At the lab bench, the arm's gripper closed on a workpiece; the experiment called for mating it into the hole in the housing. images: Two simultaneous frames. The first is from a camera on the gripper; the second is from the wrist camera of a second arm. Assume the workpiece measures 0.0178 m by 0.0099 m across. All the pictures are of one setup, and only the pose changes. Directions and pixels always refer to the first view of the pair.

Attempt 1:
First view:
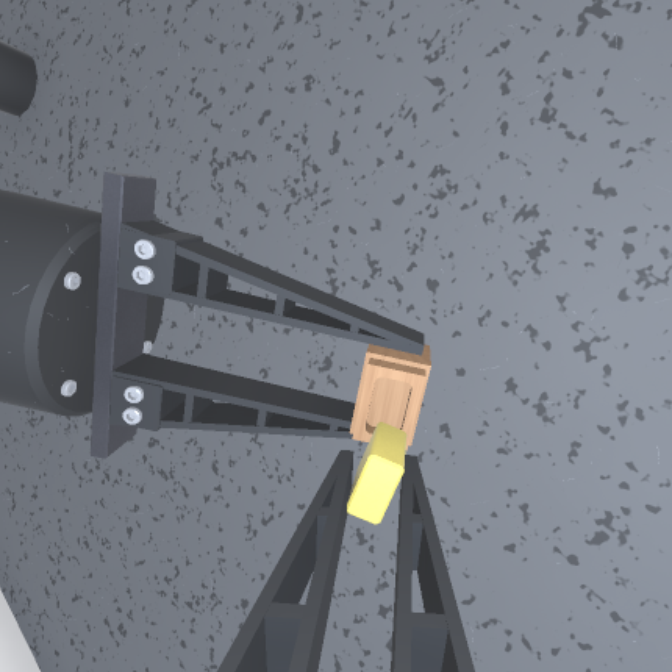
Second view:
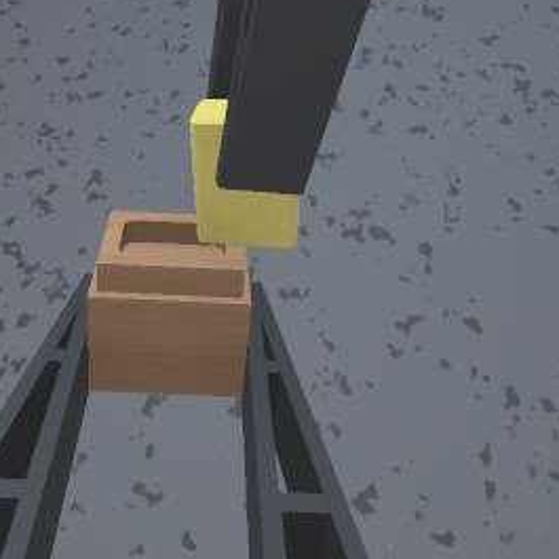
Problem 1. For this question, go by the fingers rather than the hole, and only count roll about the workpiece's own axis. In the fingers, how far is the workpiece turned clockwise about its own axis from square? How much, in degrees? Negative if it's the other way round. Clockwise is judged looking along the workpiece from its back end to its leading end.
+18.7
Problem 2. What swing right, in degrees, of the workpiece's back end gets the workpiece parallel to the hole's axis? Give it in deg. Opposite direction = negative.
+1.2
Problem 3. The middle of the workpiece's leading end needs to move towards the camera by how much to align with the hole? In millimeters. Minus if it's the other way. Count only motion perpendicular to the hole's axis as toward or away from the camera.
+14.0
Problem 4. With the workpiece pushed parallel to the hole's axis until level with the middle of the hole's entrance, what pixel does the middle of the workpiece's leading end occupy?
(382, 448)

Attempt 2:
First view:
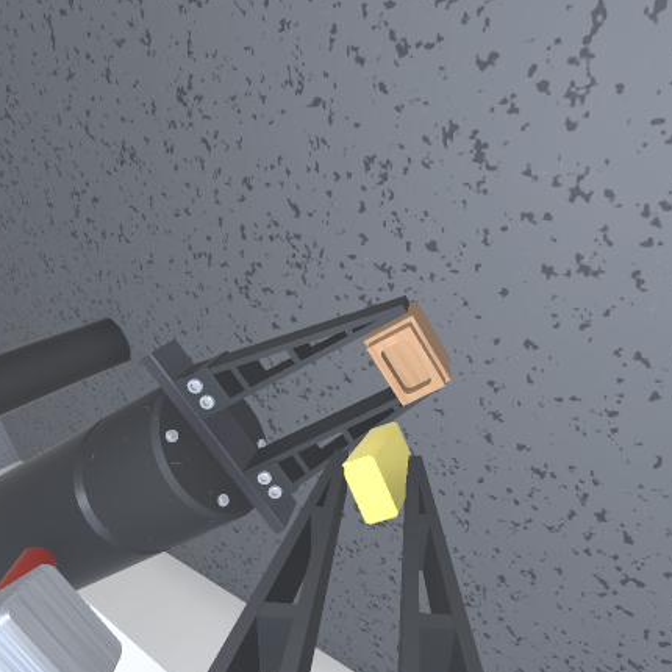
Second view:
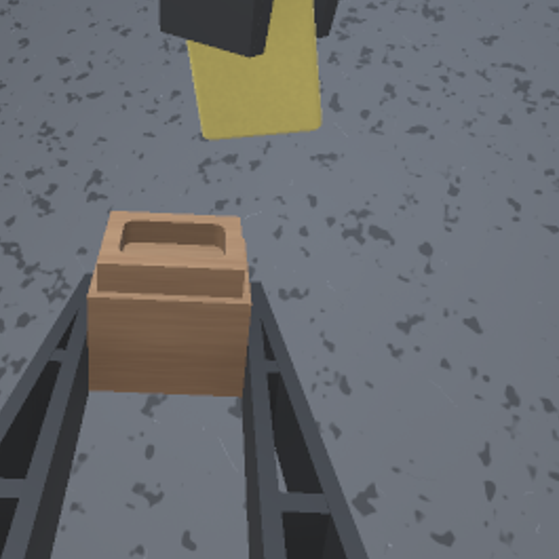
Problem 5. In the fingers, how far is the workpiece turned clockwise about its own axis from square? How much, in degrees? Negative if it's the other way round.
-29.0
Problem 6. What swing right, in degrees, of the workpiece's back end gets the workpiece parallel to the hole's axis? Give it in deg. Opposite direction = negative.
+10.5
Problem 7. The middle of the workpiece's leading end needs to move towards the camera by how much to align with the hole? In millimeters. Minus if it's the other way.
+16.1
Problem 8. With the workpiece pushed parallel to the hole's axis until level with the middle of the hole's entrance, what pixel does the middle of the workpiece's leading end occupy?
(402, 407)

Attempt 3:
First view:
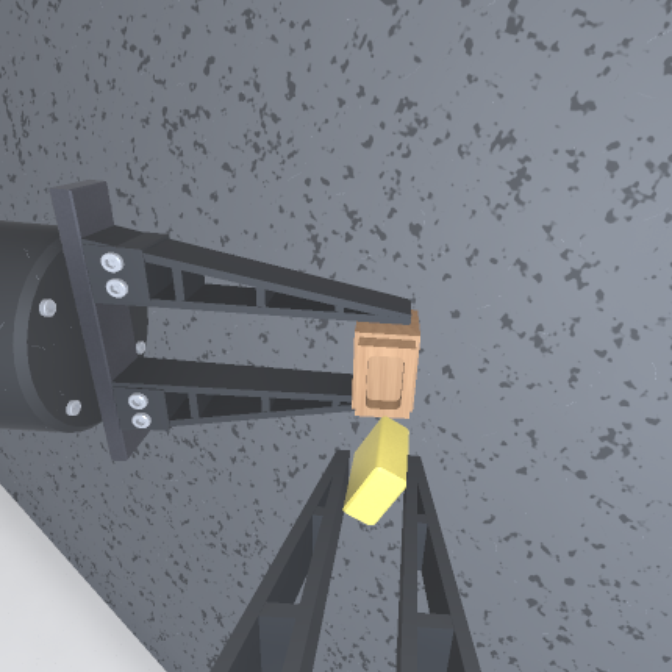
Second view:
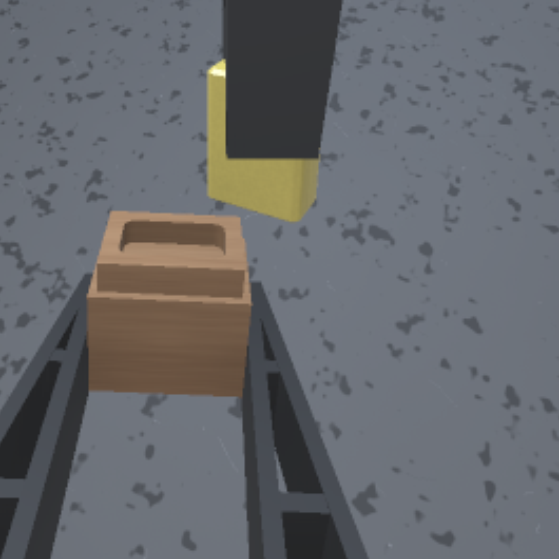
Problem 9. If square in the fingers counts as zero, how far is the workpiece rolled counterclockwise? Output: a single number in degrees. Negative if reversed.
-29.2
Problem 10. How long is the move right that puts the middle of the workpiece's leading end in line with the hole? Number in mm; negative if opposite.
+0.2
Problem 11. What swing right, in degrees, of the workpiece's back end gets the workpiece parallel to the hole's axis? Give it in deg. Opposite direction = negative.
+2.8
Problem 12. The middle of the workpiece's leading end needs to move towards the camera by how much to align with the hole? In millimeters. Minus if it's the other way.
+15.4
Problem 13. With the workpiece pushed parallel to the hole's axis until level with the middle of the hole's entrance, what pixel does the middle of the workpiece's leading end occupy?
(382, 424)

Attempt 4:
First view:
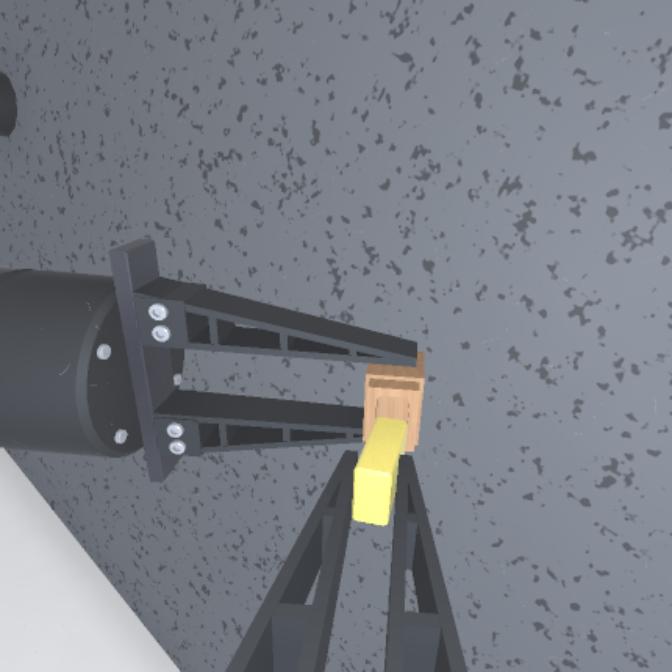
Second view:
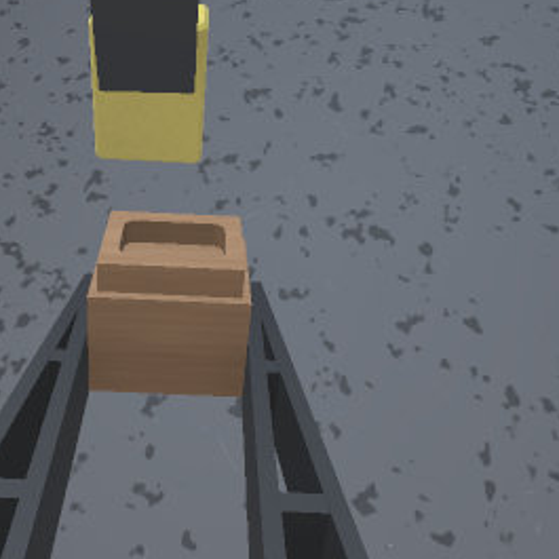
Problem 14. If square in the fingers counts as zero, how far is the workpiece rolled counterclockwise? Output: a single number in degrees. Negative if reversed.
0.0
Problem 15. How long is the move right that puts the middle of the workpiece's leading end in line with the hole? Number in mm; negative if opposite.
-0.2
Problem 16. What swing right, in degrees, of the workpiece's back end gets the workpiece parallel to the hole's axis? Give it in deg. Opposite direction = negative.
+8.5
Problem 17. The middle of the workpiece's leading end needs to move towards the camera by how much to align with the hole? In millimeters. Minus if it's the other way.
-4.7
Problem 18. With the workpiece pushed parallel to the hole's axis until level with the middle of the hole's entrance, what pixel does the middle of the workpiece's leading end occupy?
(393, 409)

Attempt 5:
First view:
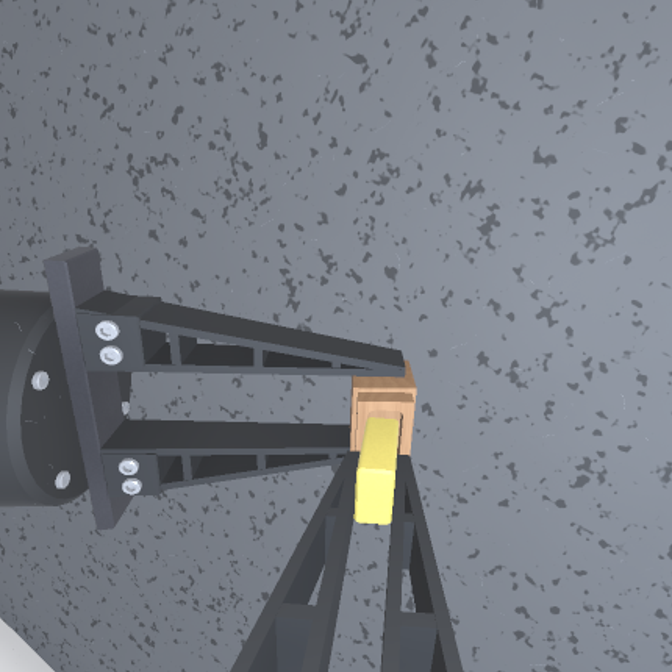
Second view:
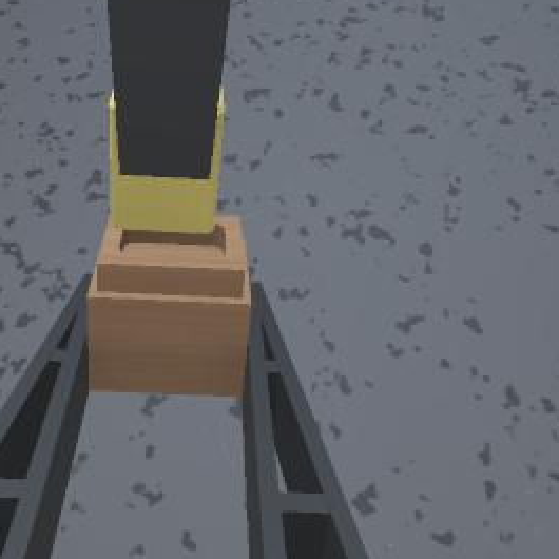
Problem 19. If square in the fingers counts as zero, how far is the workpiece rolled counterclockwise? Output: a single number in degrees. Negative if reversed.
0.0
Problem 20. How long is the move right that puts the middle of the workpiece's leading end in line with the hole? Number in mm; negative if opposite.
+1.0
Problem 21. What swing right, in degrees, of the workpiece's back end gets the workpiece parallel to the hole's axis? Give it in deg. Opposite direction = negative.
+8.0
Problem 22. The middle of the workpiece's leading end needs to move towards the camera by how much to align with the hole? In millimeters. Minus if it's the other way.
-2.0
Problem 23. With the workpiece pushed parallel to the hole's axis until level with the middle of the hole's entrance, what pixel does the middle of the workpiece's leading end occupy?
(380, 431)

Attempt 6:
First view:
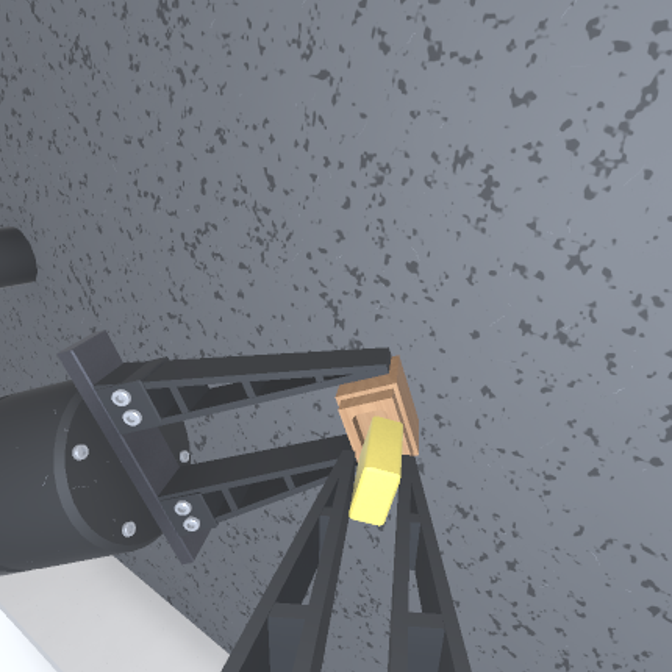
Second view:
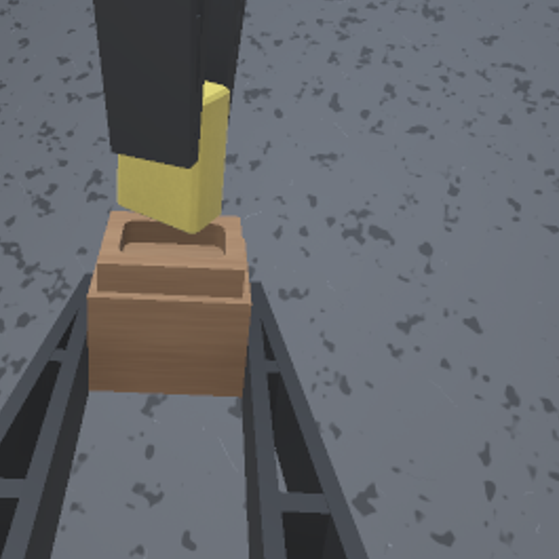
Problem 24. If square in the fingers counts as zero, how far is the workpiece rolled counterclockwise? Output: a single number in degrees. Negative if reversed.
-12.5
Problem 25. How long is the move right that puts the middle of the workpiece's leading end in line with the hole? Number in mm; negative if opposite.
-1.5
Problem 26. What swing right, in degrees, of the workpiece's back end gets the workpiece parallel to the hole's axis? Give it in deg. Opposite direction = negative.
0.0
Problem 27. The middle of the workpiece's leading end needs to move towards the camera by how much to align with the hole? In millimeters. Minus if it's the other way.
-1.9
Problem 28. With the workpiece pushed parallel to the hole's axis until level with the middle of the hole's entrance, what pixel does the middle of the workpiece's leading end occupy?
(382, 433)
